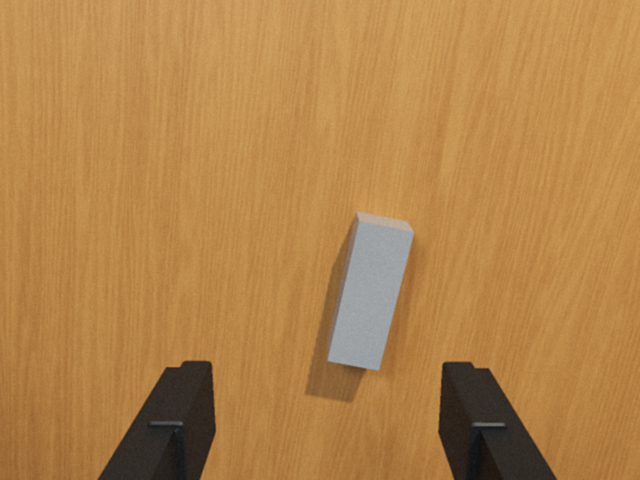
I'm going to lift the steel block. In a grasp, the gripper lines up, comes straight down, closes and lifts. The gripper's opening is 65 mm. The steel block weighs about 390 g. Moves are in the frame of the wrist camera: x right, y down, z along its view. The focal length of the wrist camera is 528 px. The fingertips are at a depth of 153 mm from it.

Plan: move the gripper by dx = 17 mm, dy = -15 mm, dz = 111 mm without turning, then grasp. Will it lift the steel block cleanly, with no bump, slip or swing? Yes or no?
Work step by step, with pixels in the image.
Open fingertips: [293, 301] and [424, 301]
Their height above the table: 29 mm
Way in: clear.
Between the pads: nothing. They close 5 mm short of it.
Answer: No

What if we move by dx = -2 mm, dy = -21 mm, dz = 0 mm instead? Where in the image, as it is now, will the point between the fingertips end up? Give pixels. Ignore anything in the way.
[320, 326]
